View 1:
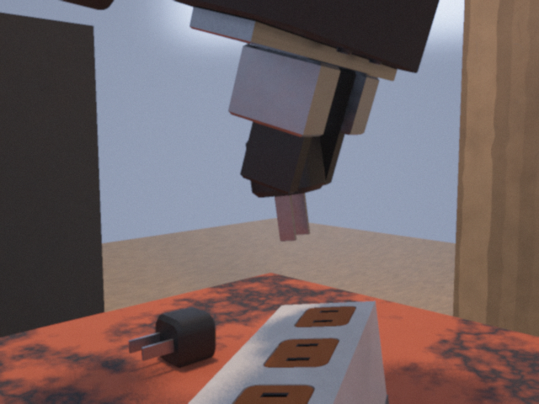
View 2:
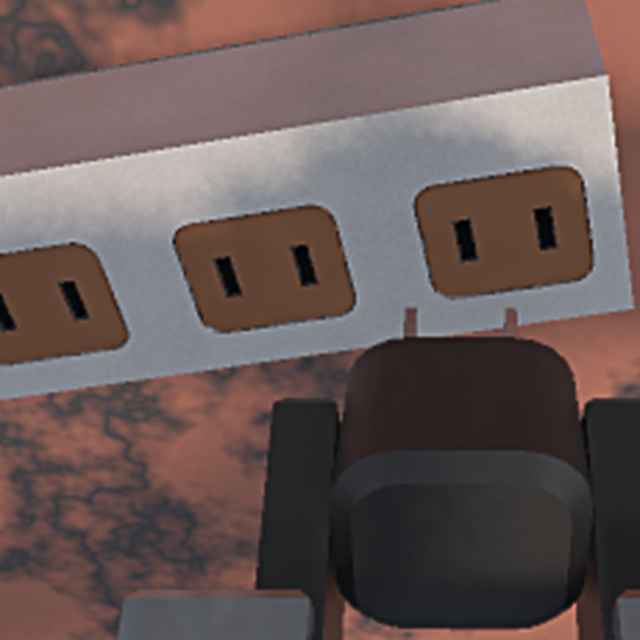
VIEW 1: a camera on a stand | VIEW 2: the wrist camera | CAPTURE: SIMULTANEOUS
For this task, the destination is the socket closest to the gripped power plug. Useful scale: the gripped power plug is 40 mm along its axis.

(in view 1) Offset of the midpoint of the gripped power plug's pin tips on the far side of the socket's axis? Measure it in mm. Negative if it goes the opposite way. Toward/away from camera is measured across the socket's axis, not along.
-4.1
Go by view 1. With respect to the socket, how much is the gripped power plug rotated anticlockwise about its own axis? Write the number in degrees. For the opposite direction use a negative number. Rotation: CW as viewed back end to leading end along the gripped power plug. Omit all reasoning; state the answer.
-10
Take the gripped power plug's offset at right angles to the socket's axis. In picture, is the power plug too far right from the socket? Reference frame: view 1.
No
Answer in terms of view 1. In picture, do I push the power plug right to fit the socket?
Yes
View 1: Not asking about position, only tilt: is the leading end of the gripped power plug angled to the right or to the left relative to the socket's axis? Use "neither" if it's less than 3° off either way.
neither
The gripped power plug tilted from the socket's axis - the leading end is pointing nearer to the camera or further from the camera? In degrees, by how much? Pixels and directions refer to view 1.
0°
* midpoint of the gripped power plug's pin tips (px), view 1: (295, 237)
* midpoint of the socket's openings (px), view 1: (326, 316)
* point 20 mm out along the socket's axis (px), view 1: (319, 266)
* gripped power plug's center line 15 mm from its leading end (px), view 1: (290, 199)
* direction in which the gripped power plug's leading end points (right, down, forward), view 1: [0.13, 0.99, 0.08]
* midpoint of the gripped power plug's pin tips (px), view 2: (460, 326)
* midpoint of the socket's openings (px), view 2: (505, 235)
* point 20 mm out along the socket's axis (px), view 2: (510, 305)
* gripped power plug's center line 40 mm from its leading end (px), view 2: (460, 557)
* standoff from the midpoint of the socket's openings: 33.2 mm
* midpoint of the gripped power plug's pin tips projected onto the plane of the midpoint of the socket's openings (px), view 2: (460, 203)
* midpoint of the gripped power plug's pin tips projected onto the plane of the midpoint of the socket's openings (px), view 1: (306, 321)
